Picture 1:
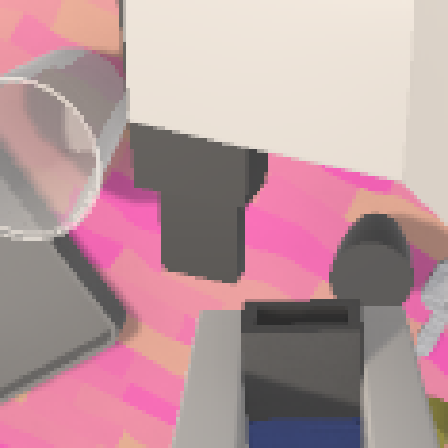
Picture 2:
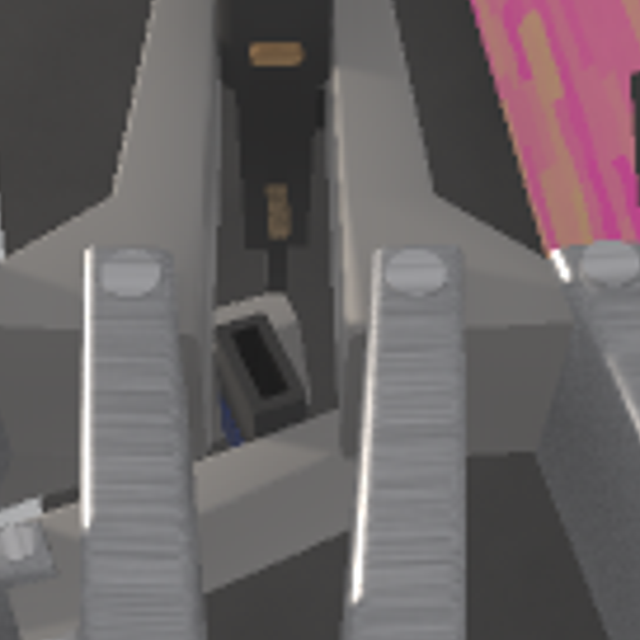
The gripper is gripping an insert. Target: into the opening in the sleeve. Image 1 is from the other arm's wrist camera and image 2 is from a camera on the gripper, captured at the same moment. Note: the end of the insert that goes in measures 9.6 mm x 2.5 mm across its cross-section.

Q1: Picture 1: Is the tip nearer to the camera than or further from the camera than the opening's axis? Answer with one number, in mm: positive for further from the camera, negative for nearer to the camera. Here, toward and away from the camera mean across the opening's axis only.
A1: 7
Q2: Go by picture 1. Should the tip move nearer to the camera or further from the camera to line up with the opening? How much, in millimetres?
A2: Nearer, 7 mm
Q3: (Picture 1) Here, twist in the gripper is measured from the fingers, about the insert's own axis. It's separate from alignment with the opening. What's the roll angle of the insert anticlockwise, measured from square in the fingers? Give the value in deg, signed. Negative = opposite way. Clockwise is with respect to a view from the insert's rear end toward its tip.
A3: 3
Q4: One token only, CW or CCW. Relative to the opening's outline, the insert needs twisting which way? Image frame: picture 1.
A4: CCW
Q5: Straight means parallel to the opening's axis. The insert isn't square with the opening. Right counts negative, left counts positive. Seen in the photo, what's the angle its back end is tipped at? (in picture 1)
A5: -2°
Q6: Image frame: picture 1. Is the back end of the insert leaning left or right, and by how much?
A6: Right, 2°
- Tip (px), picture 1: (203, 272)
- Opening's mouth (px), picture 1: (301, 315)
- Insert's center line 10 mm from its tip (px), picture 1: (201, 198)
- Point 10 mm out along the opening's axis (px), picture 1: (300, 240)
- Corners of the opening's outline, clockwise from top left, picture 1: (256, 308), (347, 306), (348, 323), (255, 325)
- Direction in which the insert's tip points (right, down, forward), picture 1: [-0.02, 0.92, 0.39]
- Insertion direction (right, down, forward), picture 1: [0.02, 0.92, 0.39]
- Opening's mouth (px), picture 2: (259, 361)
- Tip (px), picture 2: (273, 265)
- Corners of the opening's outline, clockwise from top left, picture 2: (229, 332), (256, 324), (290, 390), (262, 399)
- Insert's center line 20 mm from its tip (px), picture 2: (273, 156)
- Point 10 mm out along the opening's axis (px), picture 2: (257, 309)
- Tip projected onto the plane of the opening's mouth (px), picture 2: (274, 275)
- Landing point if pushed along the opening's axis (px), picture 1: (204, 287)
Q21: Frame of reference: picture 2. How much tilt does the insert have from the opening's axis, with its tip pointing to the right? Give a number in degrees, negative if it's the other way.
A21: -1
